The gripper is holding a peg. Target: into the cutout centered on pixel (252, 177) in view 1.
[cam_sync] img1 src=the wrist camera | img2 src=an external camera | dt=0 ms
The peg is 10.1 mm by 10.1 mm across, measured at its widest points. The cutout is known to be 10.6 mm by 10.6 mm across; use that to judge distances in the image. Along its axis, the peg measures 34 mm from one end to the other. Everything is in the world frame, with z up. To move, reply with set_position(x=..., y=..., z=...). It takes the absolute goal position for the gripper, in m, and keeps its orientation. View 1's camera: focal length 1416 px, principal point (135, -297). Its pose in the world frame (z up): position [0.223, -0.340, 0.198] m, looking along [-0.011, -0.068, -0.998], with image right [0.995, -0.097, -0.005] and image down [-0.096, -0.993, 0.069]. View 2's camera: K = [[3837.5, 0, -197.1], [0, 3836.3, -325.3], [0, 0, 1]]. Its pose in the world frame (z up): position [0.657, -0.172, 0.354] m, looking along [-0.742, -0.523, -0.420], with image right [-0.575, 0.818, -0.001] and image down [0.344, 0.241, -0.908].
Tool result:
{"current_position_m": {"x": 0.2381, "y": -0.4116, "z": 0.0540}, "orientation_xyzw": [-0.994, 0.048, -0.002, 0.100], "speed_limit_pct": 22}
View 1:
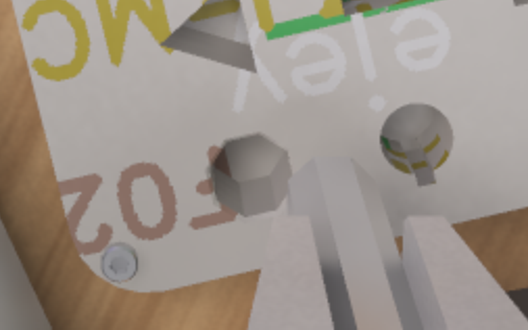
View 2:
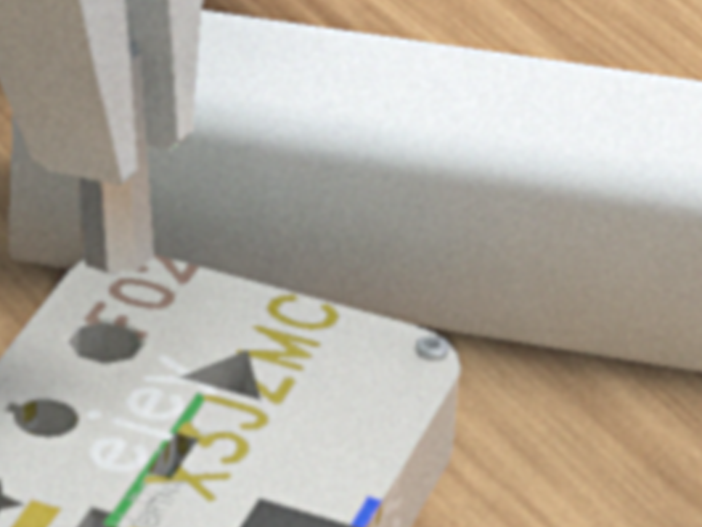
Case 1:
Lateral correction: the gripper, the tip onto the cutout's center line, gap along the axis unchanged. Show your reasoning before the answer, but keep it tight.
Now at {"x": 0.2381, "y": -0.4116, "z": 0.0540}
Move by {"x": -0.0080, "y": -0.0061, "z": 0.0000}
x: 0.2381 - 0.0080 = 0.2301
y: -0.4116 - 0.0061 = -0.4177
z: 0.0540 + 0.0000 = 0.0540
=> set_position(x=0.2301, y=-0.4177, z=0.0540)
